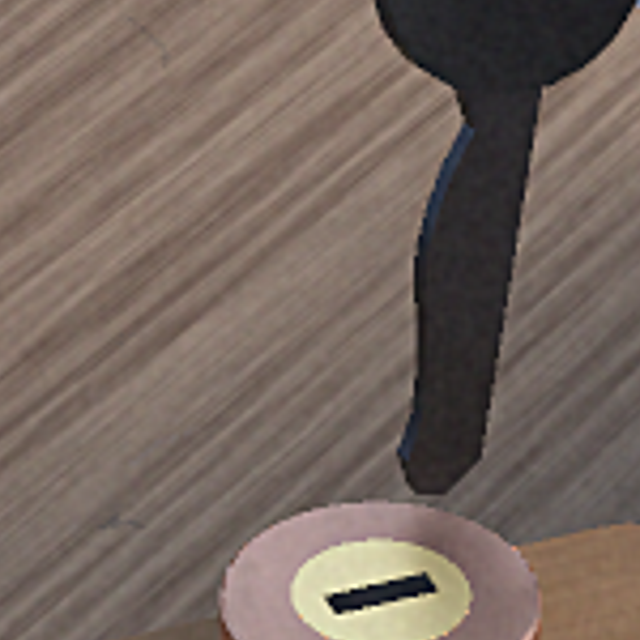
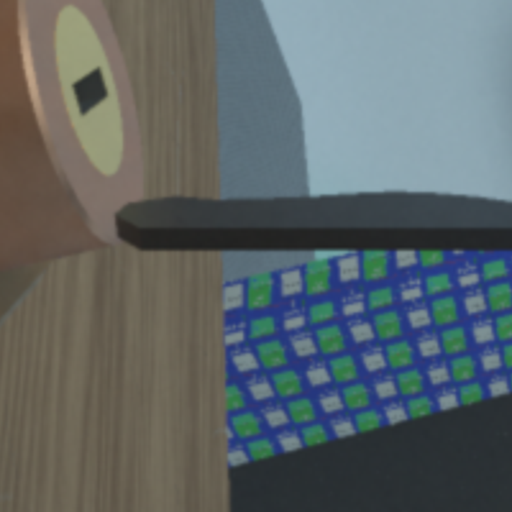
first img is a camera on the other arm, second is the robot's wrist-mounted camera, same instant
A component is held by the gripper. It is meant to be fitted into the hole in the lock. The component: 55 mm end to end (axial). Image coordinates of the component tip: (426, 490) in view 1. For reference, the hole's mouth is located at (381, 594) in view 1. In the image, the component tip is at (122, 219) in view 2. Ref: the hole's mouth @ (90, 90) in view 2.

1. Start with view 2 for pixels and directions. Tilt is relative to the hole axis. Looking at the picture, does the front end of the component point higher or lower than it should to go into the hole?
higher
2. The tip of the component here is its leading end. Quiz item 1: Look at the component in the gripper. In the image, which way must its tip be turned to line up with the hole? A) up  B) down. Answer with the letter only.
B
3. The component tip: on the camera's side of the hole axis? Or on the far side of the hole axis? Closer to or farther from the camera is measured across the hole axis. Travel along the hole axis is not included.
camera's side
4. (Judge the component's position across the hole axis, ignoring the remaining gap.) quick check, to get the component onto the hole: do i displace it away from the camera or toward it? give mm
away from the camera, 5.9 mm
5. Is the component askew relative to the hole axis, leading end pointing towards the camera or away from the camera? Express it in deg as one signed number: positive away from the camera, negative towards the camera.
9.7
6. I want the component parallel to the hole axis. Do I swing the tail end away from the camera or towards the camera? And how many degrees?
9.7 degrees away
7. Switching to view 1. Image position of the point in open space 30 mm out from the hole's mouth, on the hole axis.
(394, 263)
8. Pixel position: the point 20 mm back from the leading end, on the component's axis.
(465, 248)
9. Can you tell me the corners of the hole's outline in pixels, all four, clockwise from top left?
(322, 596), (425, 572), (439, 591), (335, 615)
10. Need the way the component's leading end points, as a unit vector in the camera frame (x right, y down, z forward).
[-0.12, 0.87, 0.48]
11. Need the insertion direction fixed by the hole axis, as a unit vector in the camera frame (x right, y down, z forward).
[0.00, 0.73, 0.68]
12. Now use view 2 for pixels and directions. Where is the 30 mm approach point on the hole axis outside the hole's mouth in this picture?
(463, 13)
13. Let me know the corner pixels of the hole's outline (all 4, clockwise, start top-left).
(71, 84), (99, 65), (108, 96), (80, 117)
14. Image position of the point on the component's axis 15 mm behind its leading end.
(321, 219)
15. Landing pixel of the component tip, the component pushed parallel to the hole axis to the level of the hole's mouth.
(98, 225)
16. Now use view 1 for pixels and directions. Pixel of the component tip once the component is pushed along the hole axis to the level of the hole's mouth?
(425, 508)
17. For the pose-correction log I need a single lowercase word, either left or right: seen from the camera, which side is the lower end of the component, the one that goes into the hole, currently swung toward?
left
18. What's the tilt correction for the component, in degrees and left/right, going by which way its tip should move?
6.1° right
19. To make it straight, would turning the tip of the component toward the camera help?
No
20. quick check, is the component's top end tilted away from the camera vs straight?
yes
